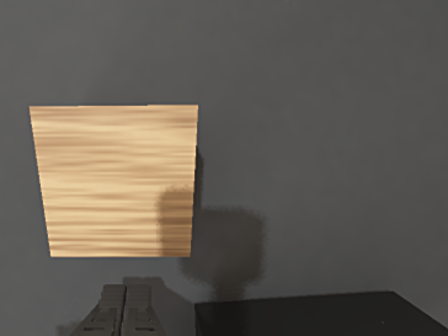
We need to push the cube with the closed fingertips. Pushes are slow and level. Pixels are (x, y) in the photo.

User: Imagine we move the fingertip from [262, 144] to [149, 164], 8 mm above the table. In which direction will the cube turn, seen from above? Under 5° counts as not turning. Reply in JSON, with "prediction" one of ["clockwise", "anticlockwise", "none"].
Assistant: {"prediction": "none"}
